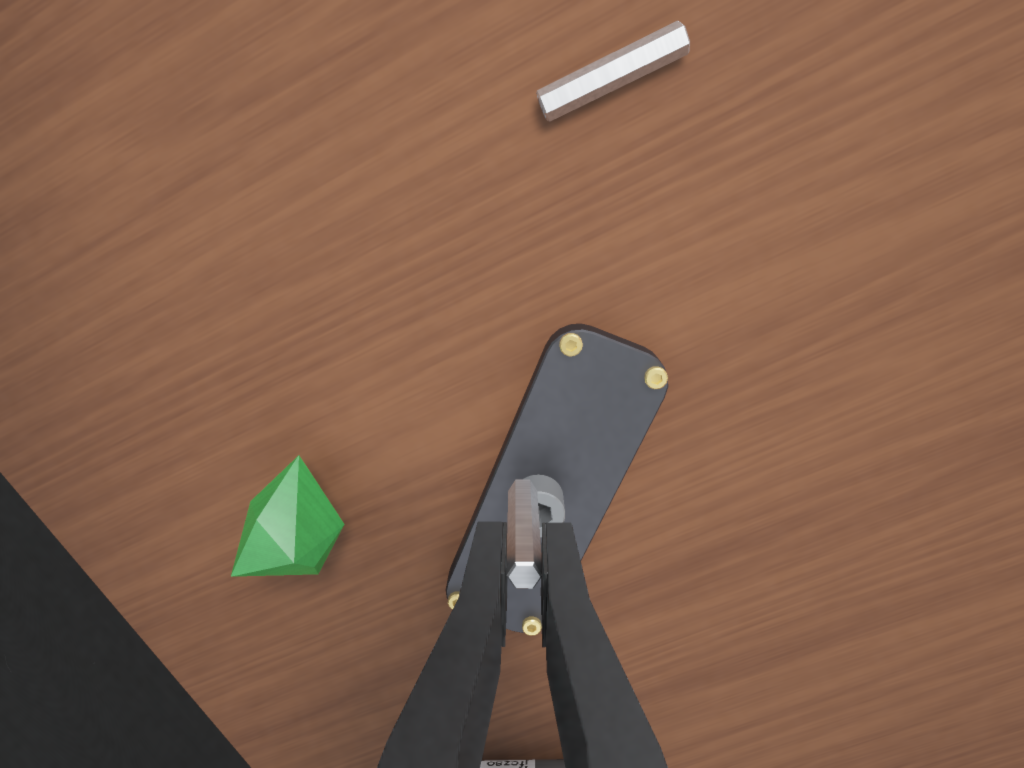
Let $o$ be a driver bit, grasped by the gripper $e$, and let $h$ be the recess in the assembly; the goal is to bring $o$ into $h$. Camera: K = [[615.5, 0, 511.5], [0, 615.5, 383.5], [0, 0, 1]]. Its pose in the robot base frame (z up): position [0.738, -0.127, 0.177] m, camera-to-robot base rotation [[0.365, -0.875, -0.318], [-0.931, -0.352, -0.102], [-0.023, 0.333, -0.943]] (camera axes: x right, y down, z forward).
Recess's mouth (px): (538, 515)
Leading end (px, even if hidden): (522, 489)
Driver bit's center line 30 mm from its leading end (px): (524, 553)
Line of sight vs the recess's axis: 32°
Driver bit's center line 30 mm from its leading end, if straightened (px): (521, 553)
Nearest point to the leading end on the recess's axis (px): (538, 524)
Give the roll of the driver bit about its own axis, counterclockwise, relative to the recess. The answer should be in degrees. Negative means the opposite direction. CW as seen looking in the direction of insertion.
21
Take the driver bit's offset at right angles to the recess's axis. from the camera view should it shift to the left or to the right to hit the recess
to the right
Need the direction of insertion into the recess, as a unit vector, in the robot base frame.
[0.00, 0.00, -1.00]
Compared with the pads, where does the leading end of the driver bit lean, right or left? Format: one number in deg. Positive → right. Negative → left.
-1
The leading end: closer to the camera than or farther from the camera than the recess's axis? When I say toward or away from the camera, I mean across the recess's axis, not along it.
Closer
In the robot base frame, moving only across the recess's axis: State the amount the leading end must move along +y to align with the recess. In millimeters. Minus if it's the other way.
-8.4
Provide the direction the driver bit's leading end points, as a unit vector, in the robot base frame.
[0.00, 0.02, -1.00]
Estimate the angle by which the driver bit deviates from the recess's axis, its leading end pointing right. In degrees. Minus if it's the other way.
-1
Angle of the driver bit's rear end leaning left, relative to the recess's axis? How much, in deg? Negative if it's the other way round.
-1
